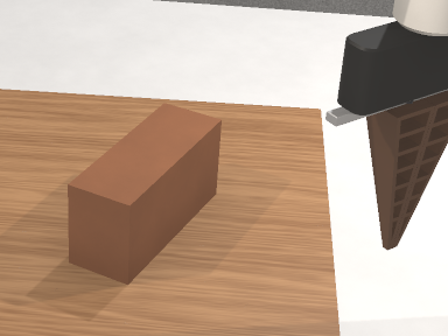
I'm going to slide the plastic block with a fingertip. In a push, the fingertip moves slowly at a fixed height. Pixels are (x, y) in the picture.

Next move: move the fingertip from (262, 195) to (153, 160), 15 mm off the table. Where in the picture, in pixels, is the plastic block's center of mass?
(147, 189)

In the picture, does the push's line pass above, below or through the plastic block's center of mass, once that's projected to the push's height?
Above it

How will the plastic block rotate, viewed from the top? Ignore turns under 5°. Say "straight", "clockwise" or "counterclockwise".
counterclockwise
